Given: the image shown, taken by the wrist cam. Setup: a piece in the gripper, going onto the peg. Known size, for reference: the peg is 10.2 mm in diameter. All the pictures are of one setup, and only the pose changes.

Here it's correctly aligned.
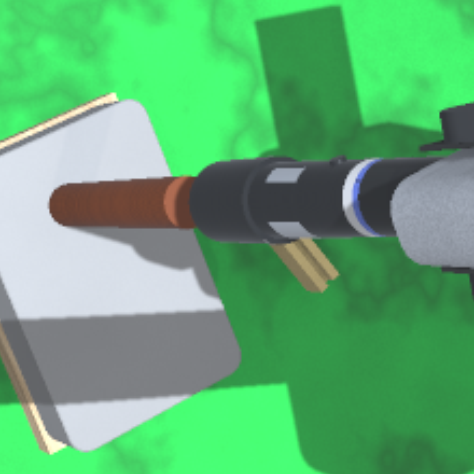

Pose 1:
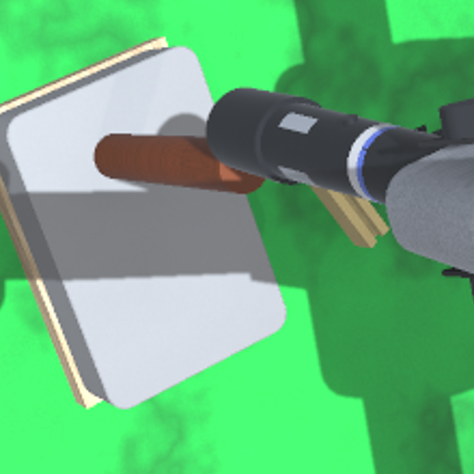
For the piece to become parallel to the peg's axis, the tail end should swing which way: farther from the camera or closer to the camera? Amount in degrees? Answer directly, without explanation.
1.5° farther
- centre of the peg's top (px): [244, 166]
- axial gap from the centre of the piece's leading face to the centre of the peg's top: 0.9 mm

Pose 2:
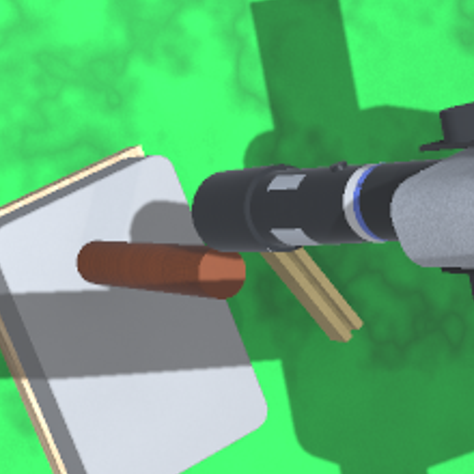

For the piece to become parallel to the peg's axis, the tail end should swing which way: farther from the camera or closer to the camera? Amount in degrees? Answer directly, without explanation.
0.5° farther
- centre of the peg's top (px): [222, 272]
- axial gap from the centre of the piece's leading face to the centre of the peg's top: 11.1 mm

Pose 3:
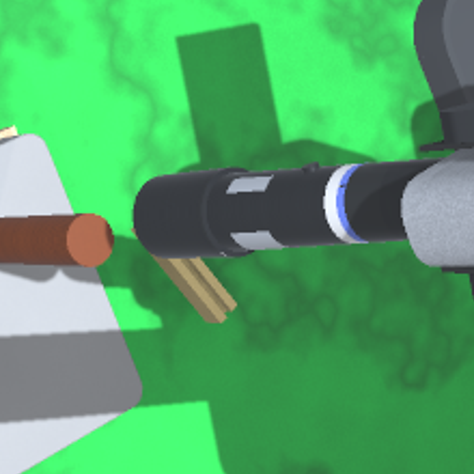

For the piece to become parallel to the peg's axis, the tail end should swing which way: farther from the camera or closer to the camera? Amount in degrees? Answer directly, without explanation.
6.0° closer
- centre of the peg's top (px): [90, 240]
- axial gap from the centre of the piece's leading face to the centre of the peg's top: 21.5 mm

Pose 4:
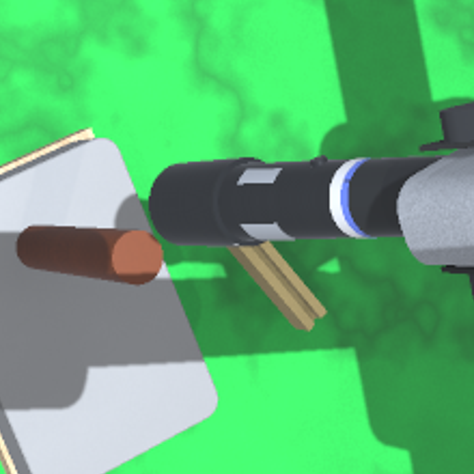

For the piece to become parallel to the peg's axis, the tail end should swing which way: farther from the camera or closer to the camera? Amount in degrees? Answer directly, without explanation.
10.2° closer
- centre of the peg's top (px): [137, 257]
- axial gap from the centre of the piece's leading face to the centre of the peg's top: 11.3 mm

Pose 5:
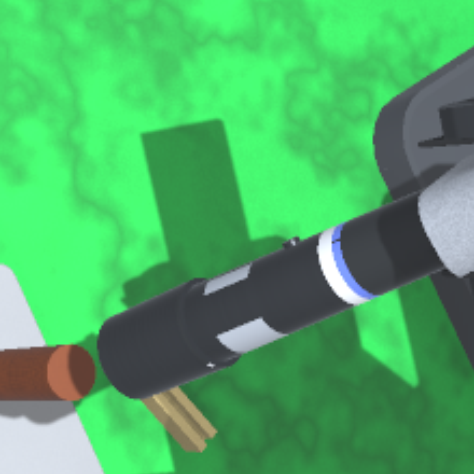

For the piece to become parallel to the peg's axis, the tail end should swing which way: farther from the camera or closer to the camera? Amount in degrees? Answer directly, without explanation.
14.4° closer
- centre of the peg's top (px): [71, 372]
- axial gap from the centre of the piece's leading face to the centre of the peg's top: 20.4 mm

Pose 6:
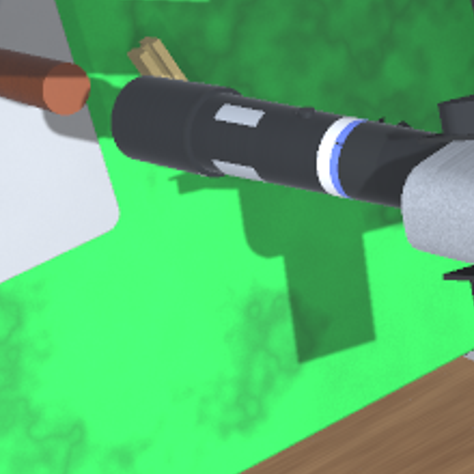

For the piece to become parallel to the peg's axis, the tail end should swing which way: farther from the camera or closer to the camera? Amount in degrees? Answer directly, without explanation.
11.8° closer
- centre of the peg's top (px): [66, 89]
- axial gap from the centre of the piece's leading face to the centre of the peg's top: 30.6 mm

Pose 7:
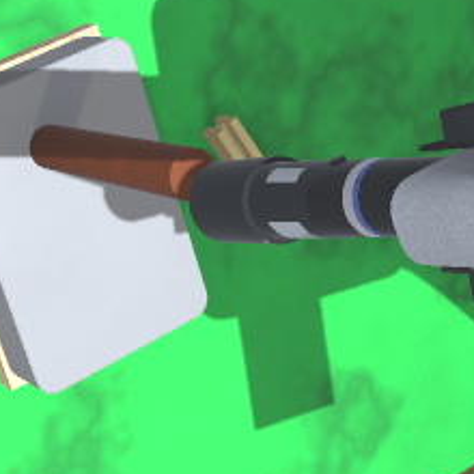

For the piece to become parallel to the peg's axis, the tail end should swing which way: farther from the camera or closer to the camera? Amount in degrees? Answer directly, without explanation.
6.6° farther
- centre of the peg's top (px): [193, 175]
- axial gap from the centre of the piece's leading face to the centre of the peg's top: 8.8 mm
